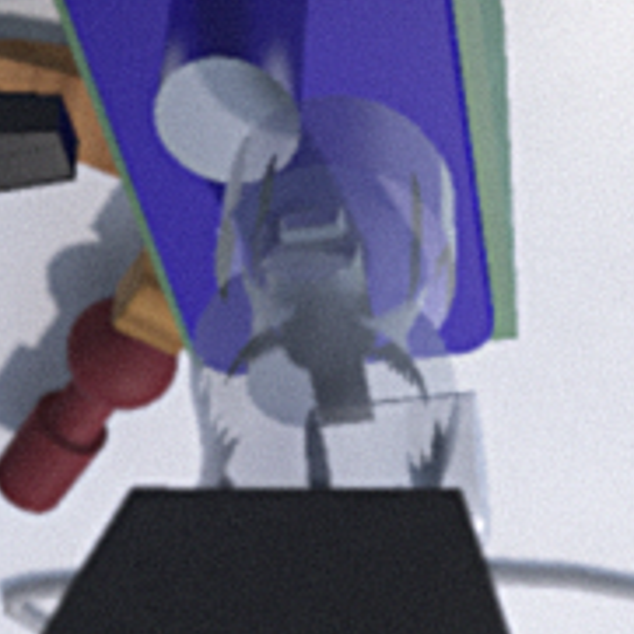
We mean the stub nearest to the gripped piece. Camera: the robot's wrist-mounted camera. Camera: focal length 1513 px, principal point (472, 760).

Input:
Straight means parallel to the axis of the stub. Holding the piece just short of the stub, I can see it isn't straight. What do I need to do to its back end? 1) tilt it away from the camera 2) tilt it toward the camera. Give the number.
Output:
1
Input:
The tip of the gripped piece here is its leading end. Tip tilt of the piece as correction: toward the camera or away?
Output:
As correction, the tip should be tilted 10° toward the camera.
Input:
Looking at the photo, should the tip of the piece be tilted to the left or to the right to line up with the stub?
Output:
To the left.
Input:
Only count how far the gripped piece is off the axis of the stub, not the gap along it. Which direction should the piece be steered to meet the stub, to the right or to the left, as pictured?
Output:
It should be steered to the left.
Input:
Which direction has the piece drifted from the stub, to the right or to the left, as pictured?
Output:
It has drifted to the right.
